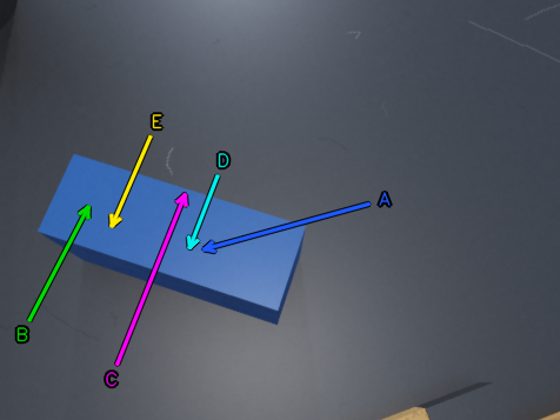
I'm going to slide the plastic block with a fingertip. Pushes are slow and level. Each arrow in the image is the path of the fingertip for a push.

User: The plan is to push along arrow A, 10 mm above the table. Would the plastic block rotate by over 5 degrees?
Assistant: Yes
